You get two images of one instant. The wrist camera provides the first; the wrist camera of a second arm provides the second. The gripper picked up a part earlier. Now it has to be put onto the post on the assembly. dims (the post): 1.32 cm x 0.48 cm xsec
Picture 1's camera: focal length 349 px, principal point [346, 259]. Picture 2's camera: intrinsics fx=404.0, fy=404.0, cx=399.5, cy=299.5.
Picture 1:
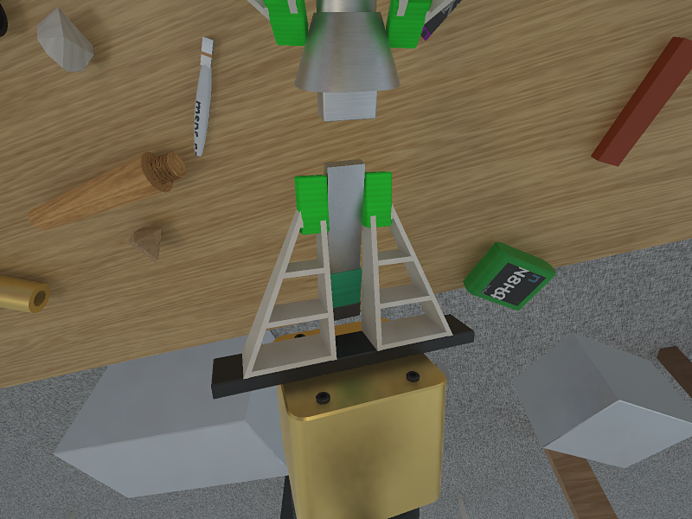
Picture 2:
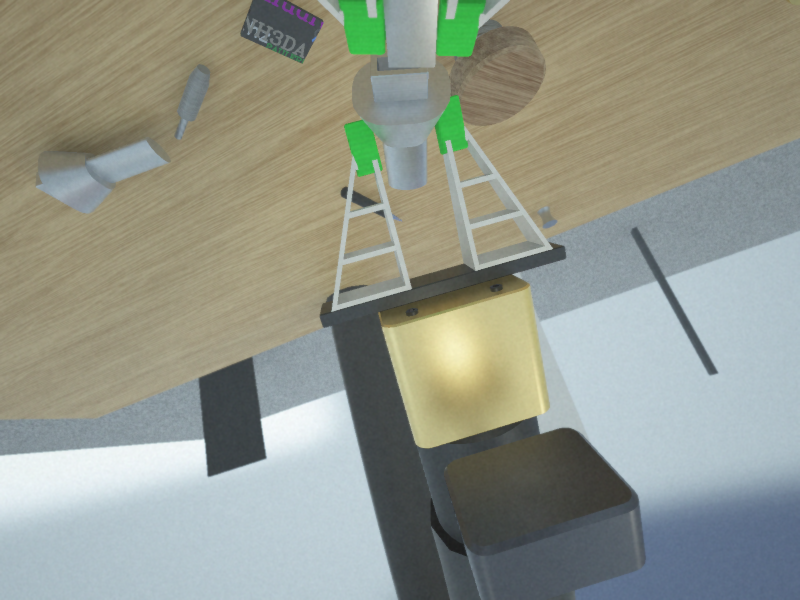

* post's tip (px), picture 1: [344, 163]
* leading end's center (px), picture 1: [346, 116]
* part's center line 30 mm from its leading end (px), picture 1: [346, 12]
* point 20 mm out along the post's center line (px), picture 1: [345, 99]
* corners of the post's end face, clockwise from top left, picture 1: [323, 162], [360, 159], [365, 163], [327, 167]
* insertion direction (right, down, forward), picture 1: [-0.02, 0.81, 0.58]
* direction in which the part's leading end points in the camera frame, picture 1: [0.00, 0.82, 0.58]
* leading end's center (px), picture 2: [398, 62]
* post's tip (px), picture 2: [412, 61]
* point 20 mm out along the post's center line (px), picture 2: [413, 114]
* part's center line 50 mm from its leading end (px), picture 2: [406, 161]
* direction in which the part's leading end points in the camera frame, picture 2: [-0.06, -0.32, -0.95]
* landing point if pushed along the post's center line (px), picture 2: [396, 28]
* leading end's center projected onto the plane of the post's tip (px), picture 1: [346, 149]

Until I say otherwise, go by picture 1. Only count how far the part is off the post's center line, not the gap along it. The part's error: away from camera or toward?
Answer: Away from the camera.

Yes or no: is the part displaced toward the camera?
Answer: No

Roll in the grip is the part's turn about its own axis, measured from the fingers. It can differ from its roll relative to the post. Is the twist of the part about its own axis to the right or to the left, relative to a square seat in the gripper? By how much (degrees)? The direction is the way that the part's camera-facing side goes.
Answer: right, 15°

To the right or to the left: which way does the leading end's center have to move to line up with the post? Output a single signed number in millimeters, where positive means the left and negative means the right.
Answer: 1

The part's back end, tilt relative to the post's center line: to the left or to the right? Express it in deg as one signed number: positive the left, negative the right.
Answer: 1

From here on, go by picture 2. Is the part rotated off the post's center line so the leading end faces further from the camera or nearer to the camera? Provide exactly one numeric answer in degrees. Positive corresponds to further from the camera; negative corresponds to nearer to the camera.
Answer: -1

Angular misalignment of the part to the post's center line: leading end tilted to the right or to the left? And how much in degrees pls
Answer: left, 1°
